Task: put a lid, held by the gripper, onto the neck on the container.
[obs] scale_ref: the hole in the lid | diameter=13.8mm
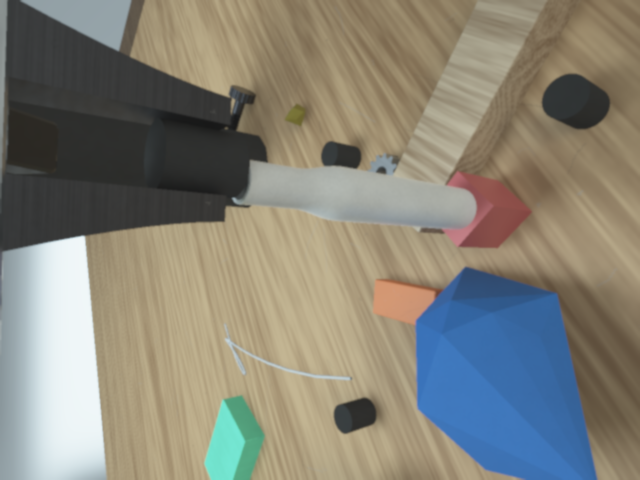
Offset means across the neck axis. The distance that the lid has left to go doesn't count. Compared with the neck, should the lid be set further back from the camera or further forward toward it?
Further back

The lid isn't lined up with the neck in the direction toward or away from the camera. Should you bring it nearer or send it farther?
Farther

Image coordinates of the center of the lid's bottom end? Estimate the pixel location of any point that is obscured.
(235, 166)

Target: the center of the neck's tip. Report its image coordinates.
(239, 181)

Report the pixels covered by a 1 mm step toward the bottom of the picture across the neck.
3.6

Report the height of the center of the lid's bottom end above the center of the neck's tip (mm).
2.9 mm

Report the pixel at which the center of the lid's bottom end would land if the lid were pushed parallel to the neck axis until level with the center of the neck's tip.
(244, 168)

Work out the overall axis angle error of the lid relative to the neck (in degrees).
0°
